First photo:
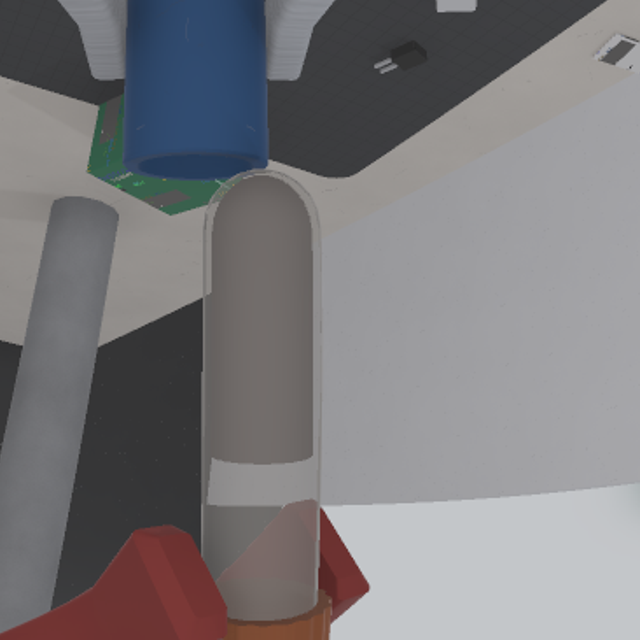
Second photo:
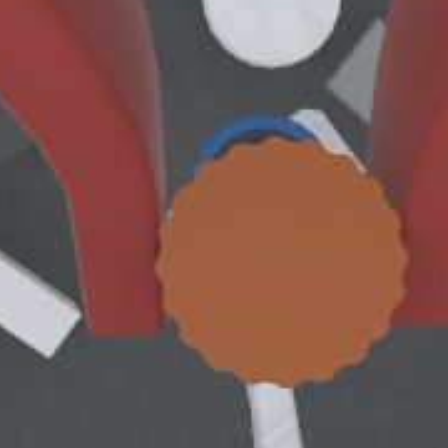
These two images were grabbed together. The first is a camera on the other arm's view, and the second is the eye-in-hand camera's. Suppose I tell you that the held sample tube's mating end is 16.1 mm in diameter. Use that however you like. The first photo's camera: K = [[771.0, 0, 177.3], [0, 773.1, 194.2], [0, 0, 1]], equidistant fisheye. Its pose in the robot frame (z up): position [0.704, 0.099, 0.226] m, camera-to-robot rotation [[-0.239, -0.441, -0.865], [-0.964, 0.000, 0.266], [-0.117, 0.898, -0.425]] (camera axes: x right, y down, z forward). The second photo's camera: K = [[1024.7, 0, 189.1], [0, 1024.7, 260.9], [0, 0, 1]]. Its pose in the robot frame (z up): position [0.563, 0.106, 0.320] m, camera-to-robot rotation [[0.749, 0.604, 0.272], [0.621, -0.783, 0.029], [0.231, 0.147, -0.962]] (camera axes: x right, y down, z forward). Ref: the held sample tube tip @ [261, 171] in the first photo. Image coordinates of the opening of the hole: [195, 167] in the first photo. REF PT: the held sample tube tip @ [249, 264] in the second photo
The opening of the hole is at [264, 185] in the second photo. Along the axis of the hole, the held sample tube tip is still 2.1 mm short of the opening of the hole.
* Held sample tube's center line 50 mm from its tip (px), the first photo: [260, 535]
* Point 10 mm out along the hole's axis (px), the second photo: [268, 180]
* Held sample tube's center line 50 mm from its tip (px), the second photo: [267, 263]
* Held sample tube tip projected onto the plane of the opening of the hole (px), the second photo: [248, 264]
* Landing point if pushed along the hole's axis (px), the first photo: [261, 156]

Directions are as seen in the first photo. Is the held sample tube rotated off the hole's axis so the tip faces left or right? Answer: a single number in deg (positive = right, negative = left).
0

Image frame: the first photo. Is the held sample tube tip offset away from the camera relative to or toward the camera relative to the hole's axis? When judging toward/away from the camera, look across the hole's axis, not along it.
Toward

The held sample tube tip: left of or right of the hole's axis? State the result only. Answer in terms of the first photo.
Right

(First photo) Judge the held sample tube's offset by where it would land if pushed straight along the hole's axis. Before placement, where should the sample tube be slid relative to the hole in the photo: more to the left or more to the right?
It should be slid more to the left.

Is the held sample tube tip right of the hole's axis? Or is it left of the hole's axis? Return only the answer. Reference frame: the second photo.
Left
